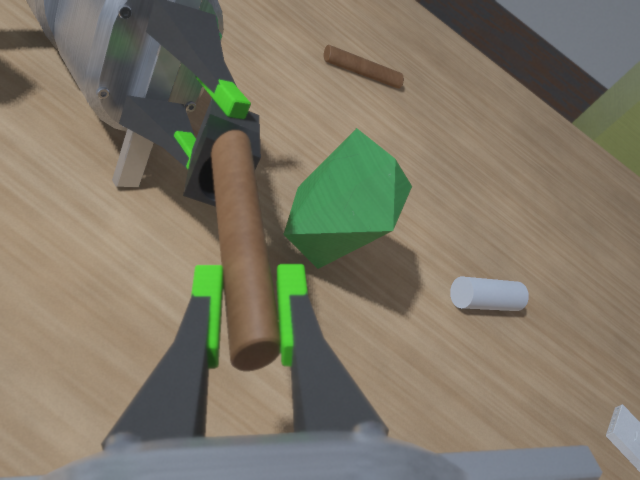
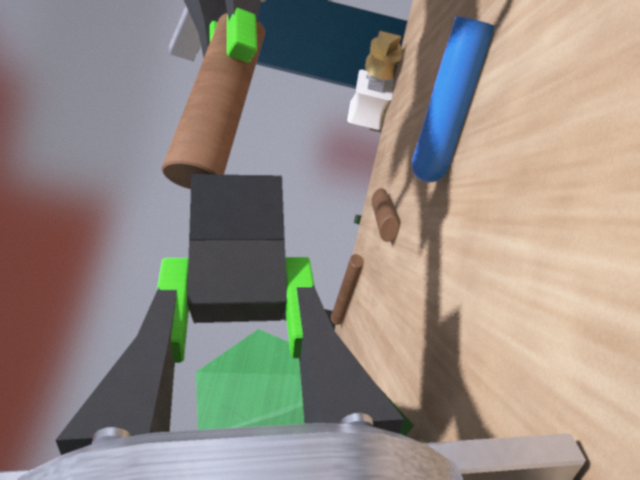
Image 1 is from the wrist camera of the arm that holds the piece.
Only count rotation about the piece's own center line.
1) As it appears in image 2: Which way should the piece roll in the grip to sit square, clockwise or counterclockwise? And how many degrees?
Clockwise, 19 degrees
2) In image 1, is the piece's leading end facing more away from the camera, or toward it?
Away
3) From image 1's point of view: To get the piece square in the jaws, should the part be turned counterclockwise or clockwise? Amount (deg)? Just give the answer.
Counterclockwise, 19 degrees
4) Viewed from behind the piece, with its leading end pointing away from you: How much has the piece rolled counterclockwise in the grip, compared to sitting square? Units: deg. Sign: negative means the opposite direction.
-19
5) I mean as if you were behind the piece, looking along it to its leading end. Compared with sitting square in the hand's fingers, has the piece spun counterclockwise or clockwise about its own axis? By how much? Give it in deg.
Clockwise, 19 degrees
